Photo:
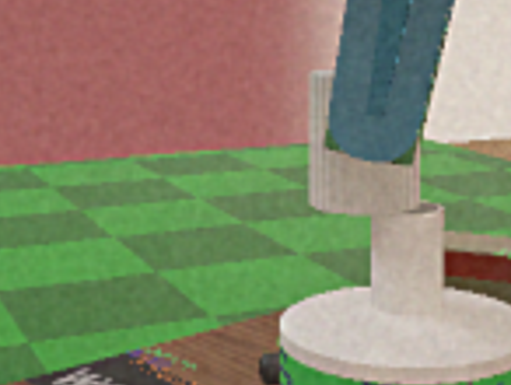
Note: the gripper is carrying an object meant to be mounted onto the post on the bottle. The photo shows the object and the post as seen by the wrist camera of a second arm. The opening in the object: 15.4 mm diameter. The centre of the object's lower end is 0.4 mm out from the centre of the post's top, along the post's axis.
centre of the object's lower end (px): [364, 204]
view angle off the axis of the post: 78°

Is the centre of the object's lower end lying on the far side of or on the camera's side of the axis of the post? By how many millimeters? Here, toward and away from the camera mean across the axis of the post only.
Hard to tell from this view: somewhere between 2.0 mm to the camera's side and 11.0 mm to the far side. A closer look or another angle would help.
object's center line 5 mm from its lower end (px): [364, 178]
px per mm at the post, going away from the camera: 1.2
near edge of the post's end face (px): [408, 215]
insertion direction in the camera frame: [0.00, 0.99, 0.17]

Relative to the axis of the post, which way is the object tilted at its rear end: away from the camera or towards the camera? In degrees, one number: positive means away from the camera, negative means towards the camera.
1
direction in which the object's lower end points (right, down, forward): [0.00, 0.99, 0.14]
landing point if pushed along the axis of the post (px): [364, 206]
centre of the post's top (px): [407, 207]
